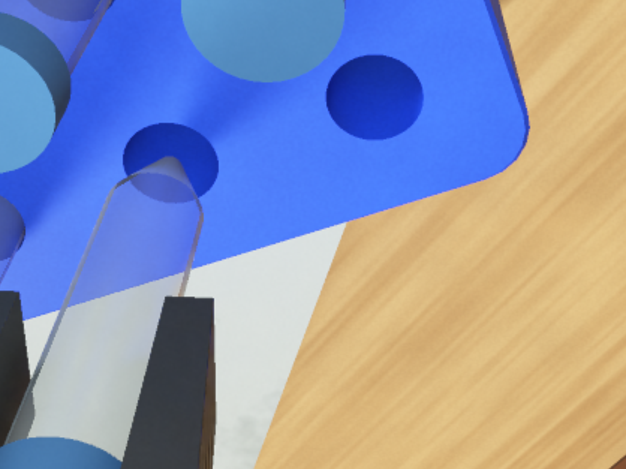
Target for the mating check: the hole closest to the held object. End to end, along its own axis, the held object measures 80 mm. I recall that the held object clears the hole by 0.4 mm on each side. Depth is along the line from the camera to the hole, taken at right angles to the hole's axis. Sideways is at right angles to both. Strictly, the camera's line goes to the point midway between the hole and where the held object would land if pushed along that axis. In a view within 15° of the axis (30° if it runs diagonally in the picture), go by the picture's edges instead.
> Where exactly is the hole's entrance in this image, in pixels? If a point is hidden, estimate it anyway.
[170, 163]
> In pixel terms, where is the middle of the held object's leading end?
[170, 165]
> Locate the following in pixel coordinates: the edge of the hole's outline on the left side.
[124, 150]
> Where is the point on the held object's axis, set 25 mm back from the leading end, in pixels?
[141, 251]
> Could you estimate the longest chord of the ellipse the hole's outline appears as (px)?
97
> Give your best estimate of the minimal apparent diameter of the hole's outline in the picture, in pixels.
79
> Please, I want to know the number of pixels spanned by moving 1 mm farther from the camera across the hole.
4.6
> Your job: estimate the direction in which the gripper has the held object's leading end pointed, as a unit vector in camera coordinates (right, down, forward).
[-0.02, -0.47, 0.88]
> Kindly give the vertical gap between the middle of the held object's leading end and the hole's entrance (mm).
1
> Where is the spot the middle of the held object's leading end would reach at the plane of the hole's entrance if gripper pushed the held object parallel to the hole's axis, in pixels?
[171, 162]
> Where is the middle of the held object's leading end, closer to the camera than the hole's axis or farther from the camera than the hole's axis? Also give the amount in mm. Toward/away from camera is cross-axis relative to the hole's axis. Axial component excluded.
0 mm
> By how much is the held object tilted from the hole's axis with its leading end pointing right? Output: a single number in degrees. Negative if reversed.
1
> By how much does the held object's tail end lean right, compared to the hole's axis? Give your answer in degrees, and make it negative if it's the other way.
-1
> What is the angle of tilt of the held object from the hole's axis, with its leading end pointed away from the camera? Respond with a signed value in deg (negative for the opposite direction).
0
